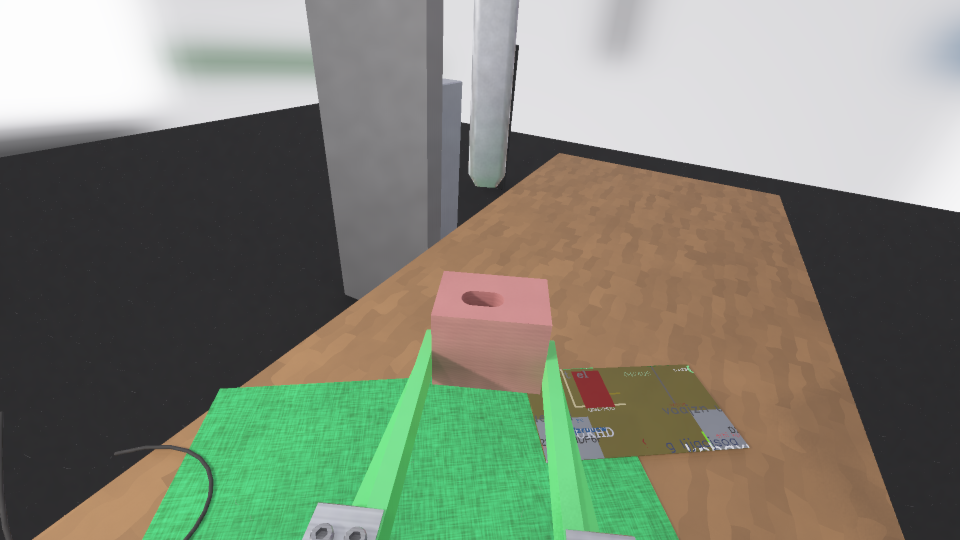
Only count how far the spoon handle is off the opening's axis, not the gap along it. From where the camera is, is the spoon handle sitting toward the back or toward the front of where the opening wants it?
front
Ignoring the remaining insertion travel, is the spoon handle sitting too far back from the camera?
No.
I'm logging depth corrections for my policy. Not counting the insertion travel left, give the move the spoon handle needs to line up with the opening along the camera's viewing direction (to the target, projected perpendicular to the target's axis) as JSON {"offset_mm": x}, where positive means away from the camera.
{"offset_mm": 1.0}
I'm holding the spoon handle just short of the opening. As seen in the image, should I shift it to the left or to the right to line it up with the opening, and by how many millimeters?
To the right, 1.4 mm
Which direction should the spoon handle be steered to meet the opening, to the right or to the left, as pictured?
It should be steered to the right.
